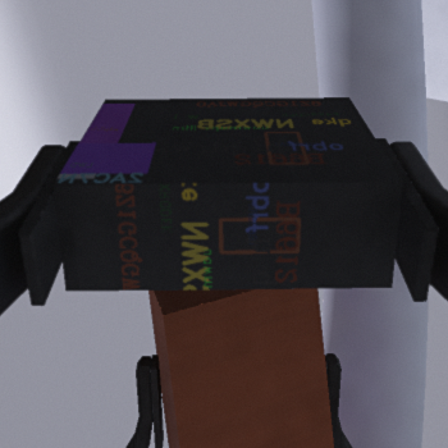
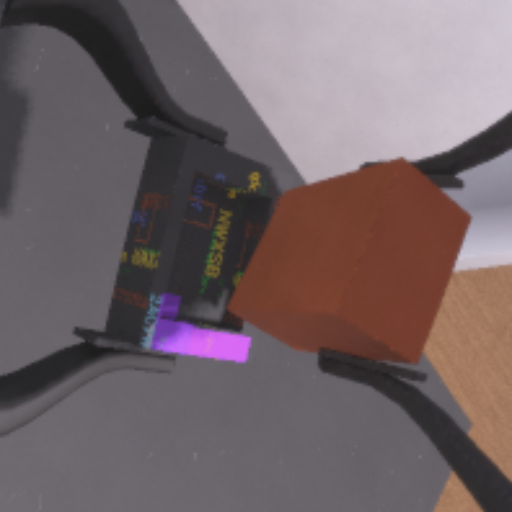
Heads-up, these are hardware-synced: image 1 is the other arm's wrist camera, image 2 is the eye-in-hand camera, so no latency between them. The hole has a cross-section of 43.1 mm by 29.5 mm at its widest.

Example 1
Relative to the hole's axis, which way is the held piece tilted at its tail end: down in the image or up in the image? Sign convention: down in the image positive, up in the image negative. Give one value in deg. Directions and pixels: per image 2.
-7

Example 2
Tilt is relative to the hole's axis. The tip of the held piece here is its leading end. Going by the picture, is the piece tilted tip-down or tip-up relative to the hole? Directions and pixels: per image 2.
tip-down

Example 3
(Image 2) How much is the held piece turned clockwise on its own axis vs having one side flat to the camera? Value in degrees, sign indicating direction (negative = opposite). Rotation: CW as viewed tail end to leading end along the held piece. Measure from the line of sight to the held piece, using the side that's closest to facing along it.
34

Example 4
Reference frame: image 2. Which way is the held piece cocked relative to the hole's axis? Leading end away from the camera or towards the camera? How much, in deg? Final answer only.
away, 12 degrees

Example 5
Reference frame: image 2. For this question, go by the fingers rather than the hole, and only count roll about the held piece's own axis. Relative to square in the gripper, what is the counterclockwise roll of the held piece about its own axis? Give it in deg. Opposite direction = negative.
-18

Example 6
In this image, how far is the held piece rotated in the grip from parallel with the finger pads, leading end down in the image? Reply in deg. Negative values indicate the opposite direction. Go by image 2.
6

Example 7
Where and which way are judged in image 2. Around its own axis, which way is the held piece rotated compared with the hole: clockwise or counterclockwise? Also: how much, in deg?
clockwise, 18 degrees

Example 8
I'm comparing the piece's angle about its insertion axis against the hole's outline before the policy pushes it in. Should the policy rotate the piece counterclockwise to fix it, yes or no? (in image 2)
Yes.

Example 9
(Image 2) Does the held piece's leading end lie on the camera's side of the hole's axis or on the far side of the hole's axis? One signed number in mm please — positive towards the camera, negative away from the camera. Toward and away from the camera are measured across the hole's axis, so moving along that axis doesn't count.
-10.8

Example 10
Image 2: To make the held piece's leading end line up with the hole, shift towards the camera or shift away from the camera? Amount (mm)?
towards, 10.8 mm

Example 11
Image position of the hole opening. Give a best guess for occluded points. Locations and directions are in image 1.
(227, 227)

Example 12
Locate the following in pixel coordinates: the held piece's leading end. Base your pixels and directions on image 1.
(227, 270)

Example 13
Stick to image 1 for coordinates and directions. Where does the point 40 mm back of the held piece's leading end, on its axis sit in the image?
(244, 416)

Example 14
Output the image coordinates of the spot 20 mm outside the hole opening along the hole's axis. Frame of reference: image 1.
(228, 300)

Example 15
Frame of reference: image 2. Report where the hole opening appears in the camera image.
(218, 255)

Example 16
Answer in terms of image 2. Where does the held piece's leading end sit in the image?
(290, 270)

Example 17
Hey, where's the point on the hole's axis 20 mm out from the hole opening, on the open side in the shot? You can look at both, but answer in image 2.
(261, 261)

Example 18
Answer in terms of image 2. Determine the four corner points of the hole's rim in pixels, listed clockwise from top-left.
(195, 170), (271, 198), (241, 332), (160, 318)

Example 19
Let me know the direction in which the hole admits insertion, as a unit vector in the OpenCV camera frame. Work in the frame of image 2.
[-0.66, -0.04, 0.75]

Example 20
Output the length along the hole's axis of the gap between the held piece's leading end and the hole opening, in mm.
20.2 mm

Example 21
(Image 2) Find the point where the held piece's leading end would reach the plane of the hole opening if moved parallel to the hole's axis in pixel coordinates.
(246, 263)

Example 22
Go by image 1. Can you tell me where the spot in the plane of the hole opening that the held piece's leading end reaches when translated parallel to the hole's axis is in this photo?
(226, 201)
